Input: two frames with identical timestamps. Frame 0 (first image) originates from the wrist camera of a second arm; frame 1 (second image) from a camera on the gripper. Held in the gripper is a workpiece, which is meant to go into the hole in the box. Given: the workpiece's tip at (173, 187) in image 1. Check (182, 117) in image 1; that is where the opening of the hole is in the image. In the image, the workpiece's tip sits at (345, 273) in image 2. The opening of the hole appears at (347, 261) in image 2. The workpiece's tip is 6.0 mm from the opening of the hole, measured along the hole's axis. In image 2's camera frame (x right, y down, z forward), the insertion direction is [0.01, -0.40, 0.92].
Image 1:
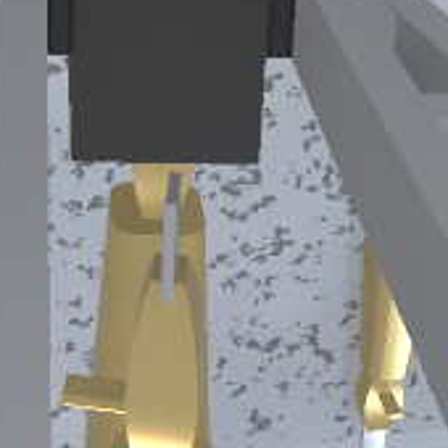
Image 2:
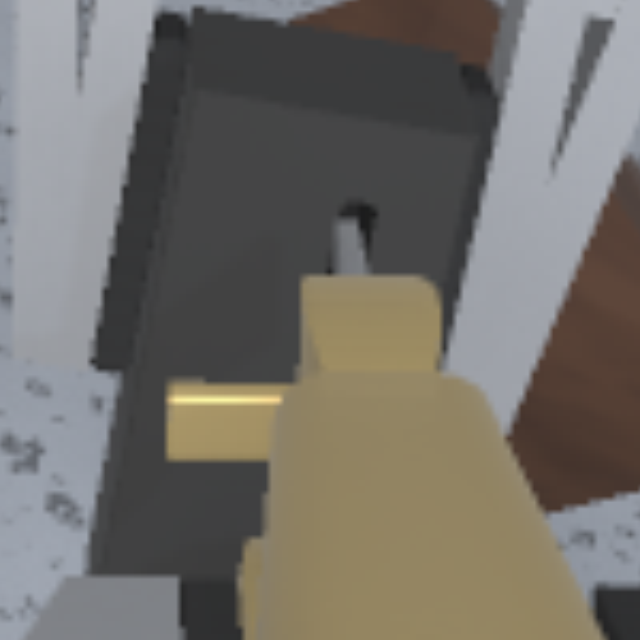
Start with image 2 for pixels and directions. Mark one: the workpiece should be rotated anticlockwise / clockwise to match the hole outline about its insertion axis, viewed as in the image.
clockwise
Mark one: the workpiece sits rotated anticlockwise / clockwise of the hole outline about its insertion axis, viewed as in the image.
anticlockwise
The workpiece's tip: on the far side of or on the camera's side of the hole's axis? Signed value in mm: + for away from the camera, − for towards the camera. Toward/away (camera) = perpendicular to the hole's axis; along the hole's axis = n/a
-1.6
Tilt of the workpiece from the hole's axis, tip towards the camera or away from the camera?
Away
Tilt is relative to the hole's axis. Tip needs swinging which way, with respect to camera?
Toward the camera.
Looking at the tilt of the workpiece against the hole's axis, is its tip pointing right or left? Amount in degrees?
Left, 0.6 deg
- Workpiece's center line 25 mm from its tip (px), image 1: (163, 433)
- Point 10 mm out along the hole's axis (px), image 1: (178, 218)
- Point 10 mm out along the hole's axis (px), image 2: (357, 329)
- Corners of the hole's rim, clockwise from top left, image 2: (343, 199), (378, 205), (352, 323), (317, 317)
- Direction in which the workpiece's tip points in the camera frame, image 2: [0.01, -0.36, 0.93]
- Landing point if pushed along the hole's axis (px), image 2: (340, 233)
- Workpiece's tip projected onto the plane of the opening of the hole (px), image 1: (176, 125)
